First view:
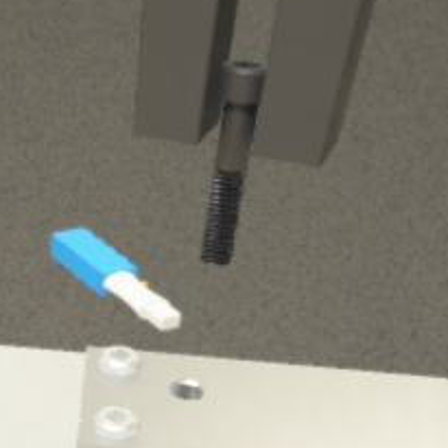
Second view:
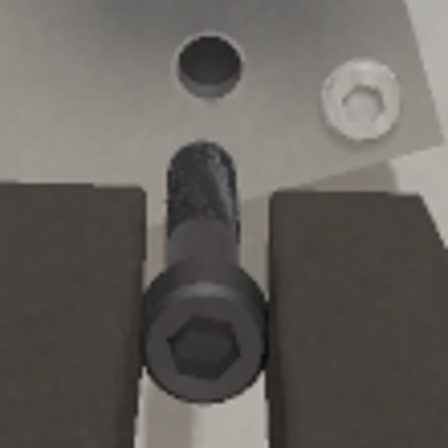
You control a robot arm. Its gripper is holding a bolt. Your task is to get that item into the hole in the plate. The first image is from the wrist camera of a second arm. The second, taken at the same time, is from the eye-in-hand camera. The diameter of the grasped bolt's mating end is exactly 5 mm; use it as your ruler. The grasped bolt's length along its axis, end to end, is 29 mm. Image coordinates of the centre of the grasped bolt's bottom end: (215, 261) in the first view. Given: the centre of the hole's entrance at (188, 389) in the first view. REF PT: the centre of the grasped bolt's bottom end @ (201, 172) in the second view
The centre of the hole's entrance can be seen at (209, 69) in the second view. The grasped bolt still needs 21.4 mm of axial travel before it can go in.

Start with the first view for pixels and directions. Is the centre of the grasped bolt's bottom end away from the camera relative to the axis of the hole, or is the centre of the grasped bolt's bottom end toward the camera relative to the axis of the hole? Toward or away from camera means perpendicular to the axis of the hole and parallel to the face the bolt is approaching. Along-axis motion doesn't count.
away
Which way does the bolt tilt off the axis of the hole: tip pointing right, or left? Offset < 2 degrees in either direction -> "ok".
ok
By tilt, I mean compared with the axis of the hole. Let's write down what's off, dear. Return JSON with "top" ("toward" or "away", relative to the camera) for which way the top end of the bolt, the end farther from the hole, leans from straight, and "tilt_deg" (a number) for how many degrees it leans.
{"top": "away", "tilt_deg": 5}
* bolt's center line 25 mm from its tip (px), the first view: (242, 94)
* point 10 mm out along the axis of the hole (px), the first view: (197, 334)
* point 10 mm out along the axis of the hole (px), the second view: (208, 98)
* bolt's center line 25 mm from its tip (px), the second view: (204, 318)
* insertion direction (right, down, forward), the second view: [0.01, -0.19, 0.98]
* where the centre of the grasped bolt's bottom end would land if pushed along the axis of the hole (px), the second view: (204, 101)
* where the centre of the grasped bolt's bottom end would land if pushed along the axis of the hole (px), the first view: (195, 382)
